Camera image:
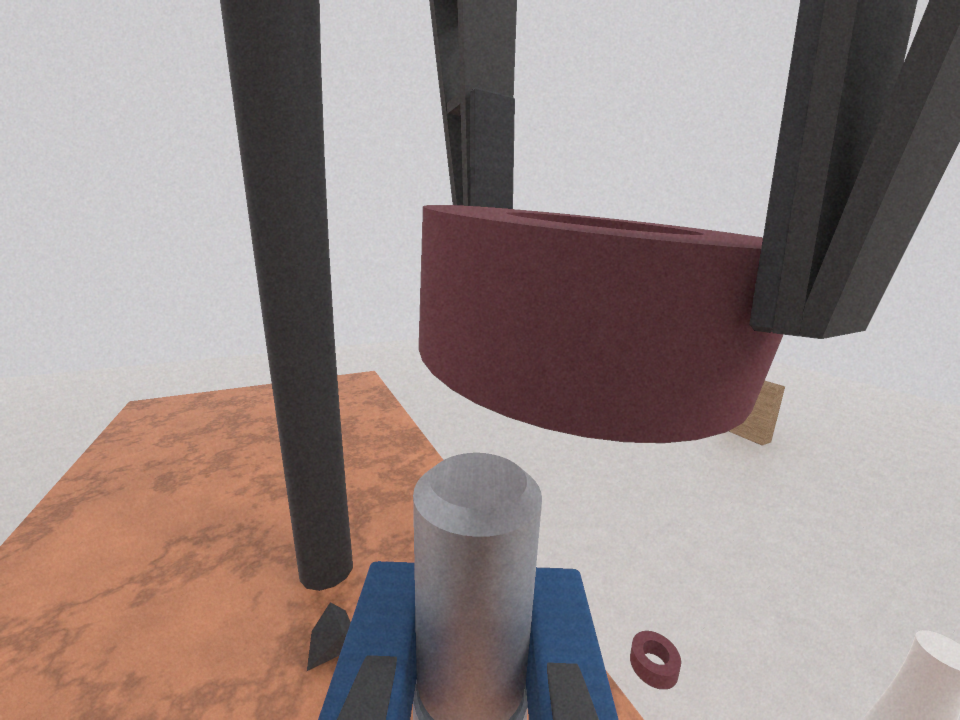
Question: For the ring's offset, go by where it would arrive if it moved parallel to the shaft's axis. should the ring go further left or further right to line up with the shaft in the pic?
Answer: further left

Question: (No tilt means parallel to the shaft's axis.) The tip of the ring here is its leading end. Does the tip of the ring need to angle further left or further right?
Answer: Further right

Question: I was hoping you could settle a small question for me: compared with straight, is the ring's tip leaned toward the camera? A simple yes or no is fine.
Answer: No

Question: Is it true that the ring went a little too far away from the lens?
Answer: Yes

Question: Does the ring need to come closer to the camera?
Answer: Yes.

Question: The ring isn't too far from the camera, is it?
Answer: Yes, it is.
